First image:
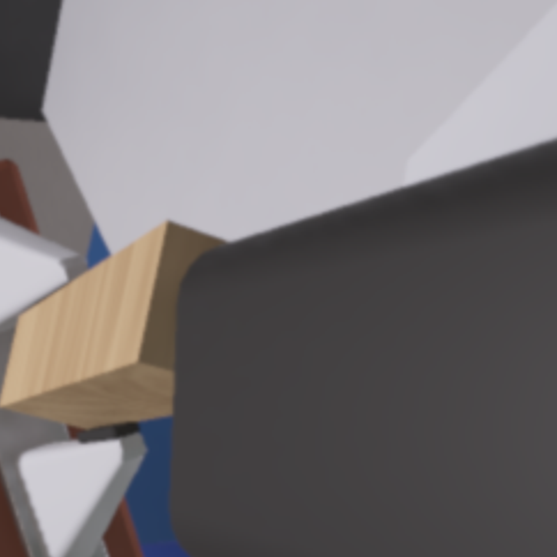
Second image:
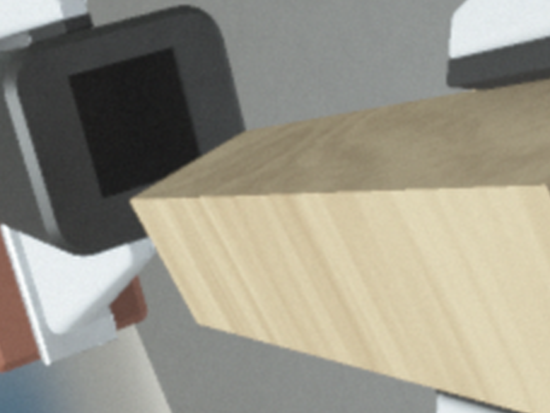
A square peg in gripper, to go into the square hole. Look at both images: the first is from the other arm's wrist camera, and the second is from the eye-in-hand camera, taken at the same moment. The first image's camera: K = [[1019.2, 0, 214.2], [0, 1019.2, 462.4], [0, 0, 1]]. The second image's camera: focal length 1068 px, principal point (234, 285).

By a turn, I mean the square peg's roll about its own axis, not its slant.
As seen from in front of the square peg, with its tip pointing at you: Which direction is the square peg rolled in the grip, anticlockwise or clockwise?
Clockwise
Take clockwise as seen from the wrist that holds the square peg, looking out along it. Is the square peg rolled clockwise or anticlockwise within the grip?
Anticlockwise
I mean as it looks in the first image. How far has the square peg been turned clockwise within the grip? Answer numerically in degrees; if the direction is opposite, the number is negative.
31.2
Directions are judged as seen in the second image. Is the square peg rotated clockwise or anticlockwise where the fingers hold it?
Anticlockwise
